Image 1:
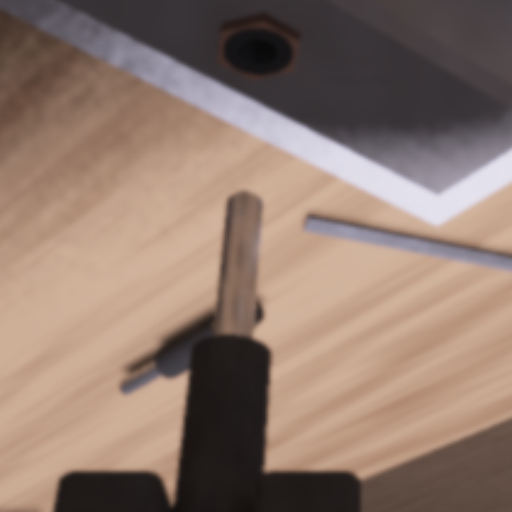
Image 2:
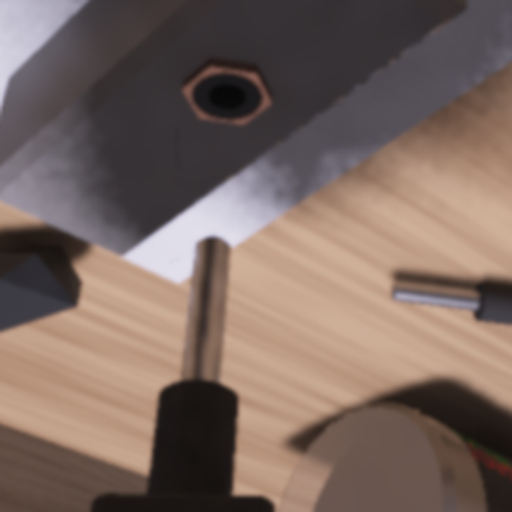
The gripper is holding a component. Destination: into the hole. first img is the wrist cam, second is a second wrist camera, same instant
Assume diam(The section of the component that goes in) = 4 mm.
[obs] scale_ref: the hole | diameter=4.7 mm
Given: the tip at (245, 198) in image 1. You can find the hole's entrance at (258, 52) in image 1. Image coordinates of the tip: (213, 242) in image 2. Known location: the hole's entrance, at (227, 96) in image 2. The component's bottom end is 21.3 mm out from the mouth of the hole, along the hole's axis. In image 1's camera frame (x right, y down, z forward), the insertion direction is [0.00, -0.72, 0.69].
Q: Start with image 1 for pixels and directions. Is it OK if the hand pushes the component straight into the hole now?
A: Yes. It's lined up and straight, so guide it straight in.
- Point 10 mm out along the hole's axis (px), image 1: (252, 116)
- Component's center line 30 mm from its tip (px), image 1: (220, 478)
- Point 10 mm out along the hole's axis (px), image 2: (221, 161)
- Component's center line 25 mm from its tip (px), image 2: (192, 469)
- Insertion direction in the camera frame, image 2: [0.00, -0.72, 0.69]
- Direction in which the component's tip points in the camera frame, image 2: [0.00, -0.72, 0.69]
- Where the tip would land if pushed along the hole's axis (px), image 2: (227, 96)
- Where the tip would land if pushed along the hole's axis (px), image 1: (258, 52)
